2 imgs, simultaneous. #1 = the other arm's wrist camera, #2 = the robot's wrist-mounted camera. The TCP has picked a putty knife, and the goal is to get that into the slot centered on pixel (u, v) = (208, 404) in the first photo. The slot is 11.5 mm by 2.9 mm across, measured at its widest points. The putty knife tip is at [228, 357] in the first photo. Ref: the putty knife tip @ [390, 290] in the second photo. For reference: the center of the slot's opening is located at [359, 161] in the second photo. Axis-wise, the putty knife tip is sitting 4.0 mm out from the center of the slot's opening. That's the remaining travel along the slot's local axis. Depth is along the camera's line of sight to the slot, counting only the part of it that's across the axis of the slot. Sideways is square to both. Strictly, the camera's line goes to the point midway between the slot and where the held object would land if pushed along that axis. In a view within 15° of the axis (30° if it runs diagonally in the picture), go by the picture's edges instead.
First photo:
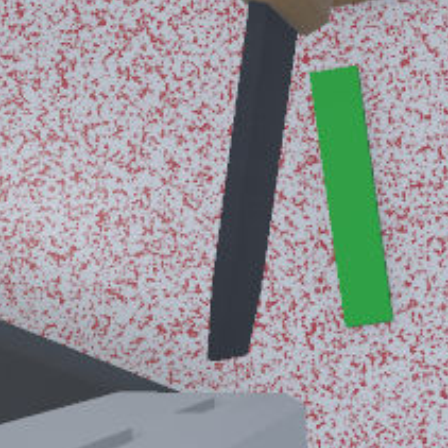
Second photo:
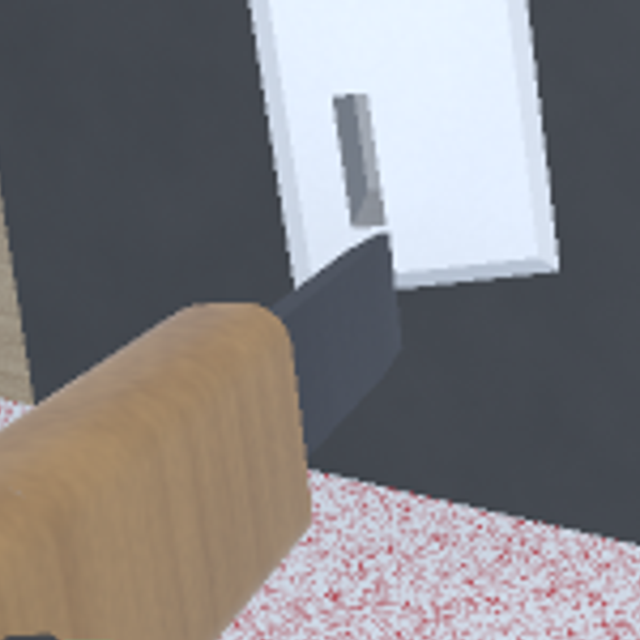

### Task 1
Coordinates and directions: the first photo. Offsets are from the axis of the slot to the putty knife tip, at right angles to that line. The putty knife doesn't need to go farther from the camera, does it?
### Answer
No, it doesn't.

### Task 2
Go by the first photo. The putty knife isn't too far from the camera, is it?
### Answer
Yes, it is.

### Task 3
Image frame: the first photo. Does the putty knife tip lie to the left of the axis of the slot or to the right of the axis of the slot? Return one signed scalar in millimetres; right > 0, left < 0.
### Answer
2.4

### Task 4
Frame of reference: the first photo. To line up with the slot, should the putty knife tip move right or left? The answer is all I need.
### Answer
Left

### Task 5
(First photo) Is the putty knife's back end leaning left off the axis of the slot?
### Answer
No

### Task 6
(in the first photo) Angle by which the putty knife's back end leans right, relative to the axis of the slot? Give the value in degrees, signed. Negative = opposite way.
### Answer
11
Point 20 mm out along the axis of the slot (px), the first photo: [195, 209]
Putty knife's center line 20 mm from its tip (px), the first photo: [252, 182]
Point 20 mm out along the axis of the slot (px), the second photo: [341, 196]
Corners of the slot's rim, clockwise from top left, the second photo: [331, 96], [367, 93], [386, 225], [351, 229]
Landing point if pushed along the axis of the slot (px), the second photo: [392, 281]
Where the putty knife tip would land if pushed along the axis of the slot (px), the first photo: [230, 391]
